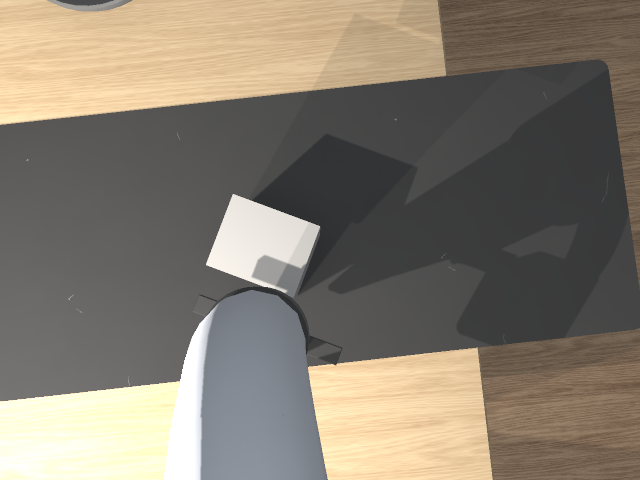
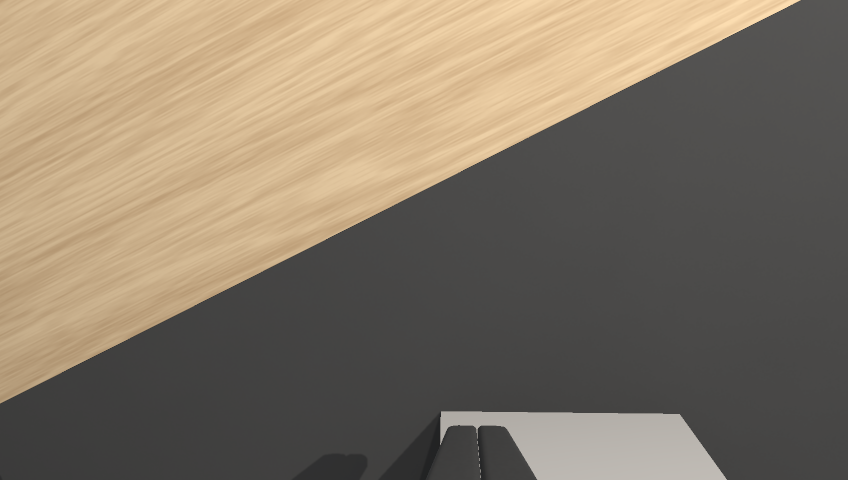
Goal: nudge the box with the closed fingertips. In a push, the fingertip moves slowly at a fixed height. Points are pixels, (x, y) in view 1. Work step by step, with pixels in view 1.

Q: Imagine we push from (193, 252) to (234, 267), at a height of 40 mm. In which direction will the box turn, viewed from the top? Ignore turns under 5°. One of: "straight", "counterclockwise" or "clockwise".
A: Center of mass: (267, 248)
Looking along the push, its line passes 24 mm right of the center of mass.
Pushing on the right turns it counterclockwise.
Answer: counterclockwise
